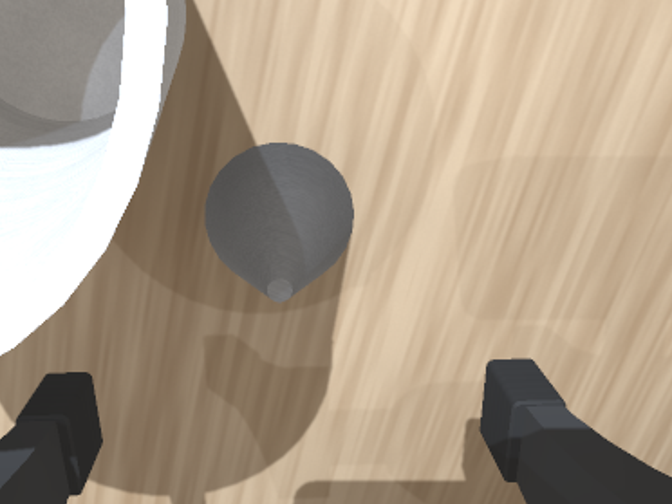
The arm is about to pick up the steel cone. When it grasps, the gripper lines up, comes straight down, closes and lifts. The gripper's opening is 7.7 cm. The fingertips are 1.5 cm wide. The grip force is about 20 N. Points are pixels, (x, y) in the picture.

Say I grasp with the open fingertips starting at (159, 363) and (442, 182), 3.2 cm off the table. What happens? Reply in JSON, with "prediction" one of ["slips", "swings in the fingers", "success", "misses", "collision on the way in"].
{"prediction": "success"}
